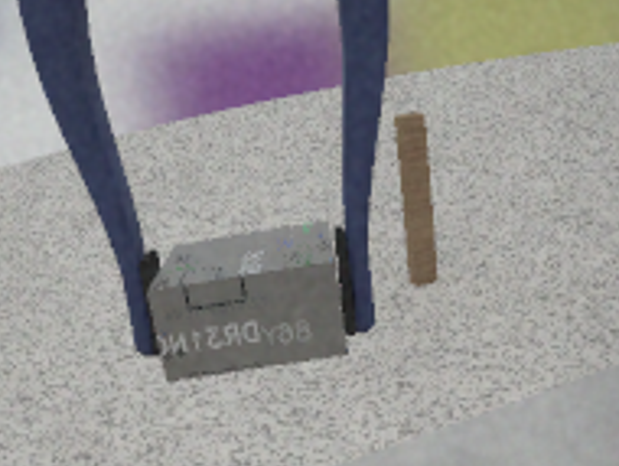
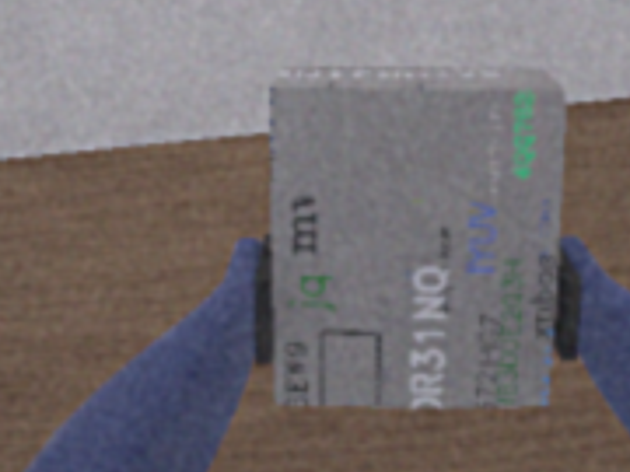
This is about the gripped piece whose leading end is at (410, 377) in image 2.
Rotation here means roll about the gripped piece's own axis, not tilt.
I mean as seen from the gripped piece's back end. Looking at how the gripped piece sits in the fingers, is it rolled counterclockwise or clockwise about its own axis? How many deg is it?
Clockwise, 2°
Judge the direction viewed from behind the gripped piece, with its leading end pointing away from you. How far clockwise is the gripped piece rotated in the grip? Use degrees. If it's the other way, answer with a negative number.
2
